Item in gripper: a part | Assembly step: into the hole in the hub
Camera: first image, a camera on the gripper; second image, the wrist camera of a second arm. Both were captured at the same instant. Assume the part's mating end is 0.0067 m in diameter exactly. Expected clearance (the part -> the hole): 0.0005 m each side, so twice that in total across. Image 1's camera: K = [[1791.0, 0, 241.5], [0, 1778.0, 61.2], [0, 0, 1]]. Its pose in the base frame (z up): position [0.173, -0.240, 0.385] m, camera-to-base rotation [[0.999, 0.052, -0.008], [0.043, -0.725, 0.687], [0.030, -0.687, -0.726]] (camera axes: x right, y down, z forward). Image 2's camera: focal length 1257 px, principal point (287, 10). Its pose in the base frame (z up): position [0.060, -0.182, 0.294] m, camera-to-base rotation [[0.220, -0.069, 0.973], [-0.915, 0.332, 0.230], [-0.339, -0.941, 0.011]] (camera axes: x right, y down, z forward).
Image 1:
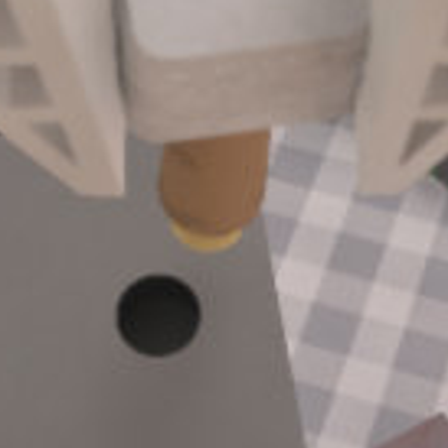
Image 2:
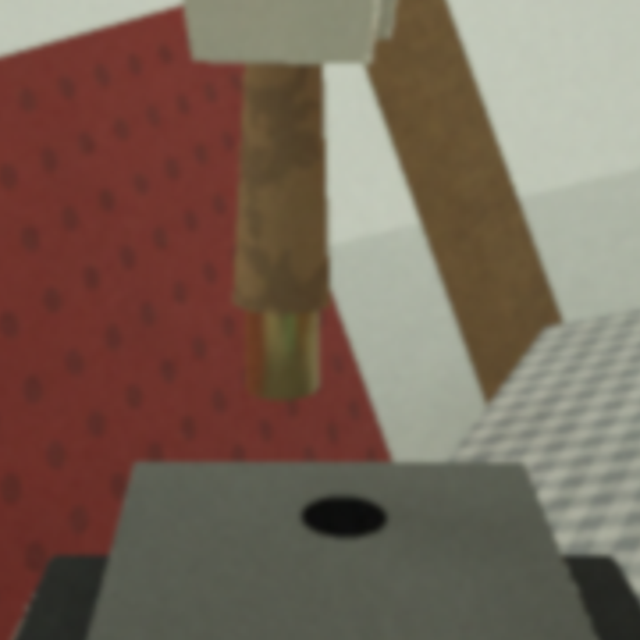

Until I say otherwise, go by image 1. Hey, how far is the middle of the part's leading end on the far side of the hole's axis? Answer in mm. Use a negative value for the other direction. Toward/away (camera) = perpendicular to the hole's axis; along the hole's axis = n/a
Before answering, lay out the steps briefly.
Image 1: leading end at (207, 215), hole at (158, 315)
Image 2: leading end at (281, 388), hole at (344, 516)
Let g be the gap along the axis, d the offset away from image 1's camera, and s the offset to the right in image 1
s ≈ 5.5 mm
In image 1 it looks 7.5 mm out along the axis: 0.26 g + 0.96 d - 0.06 s = 7.5
In image 2 it looks 10.8 mm out along the axis: 0.89 g - 0.01 d + 0.46 s = 10.8
Solving: g = 9.4 mm, d = 5.6 mm
Final answer: 5.6
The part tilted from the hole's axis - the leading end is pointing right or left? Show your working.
Leading end at (207, 215)
30 mm back along its center line: (225, 84)
If it were straight, that would be at (197, 85)
The difference has a component of 28.2 px right
At about 14.13 px/mm, that's 28.2 / 14.13 = 2.0 mm
Its back end leans asin(2.0 / 30) = 4° that way, so its leading end points left
Final answer: Left
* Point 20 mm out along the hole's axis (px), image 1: (145, 250)
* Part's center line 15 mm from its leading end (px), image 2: (282, 225)
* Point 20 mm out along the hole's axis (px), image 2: (344, 294)
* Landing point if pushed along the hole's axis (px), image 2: (281, 486)
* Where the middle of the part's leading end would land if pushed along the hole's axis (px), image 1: (210, 246)
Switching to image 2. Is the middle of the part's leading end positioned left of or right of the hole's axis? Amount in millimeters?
5.6 mm left
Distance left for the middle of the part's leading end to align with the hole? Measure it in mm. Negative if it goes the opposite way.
-5.6
